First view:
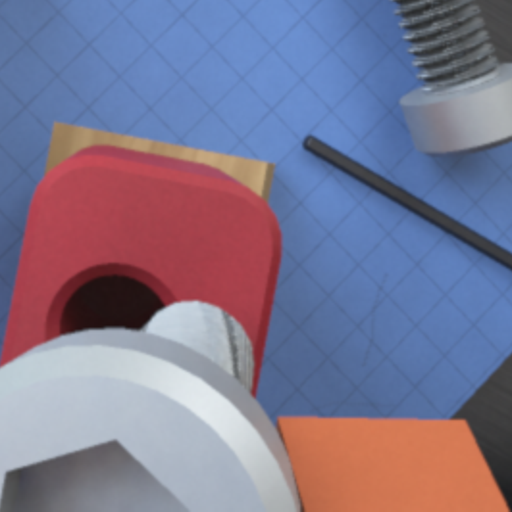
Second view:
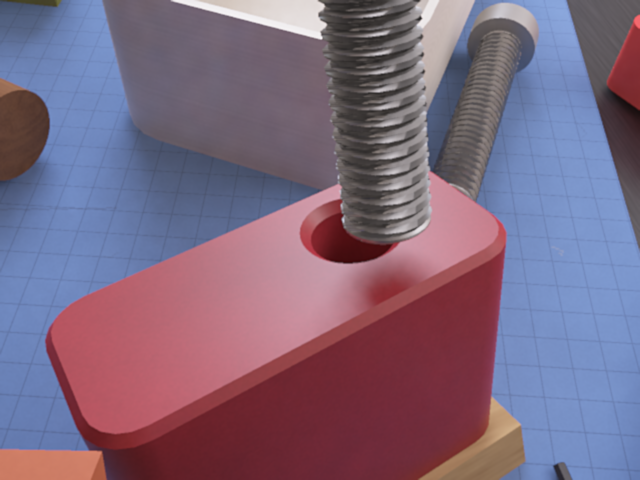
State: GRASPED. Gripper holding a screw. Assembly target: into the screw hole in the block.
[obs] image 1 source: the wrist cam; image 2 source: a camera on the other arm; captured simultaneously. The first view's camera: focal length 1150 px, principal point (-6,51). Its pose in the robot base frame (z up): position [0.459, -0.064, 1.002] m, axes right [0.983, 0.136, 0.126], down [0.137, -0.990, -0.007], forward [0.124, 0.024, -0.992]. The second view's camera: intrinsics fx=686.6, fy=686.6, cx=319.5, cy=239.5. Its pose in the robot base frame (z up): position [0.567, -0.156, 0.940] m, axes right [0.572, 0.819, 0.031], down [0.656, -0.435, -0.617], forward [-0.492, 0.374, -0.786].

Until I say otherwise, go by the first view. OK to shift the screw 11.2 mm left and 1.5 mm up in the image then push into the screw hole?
No. Tilt the screw's tail end 6.8° right and 4.4° down in the image, pivoting on its leading end. Then make that move, and slide it straight in.
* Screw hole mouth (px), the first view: (115,333)
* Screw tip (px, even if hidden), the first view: (195,357)
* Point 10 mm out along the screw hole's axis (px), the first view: (114,347)
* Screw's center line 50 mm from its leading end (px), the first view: (162,423)
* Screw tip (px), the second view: (387,222)
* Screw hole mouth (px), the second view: (352,228)
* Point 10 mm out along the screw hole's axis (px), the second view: (348,186)
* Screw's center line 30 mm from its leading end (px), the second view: (373,55)
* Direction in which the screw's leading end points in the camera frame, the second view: [0.12, 0.84, 0.52]
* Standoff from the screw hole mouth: 8.3 mm
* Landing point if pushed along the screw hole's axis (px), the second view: (388,257)
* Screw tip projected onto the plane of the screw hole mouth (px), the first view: (192,345)

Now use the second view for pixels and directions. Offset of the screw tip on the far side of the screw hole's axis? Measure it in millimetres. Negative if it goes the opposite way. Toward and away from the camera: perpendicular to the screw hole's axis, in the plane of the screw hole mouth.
-9.2

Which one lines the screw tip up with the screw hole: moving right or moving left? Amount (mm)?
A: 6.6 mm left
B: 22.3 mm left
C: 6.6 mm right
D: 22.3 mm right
A

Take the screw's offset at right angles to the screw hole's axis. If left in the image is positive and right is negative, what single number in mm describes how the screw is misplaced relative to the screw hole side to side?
-6.6 mm
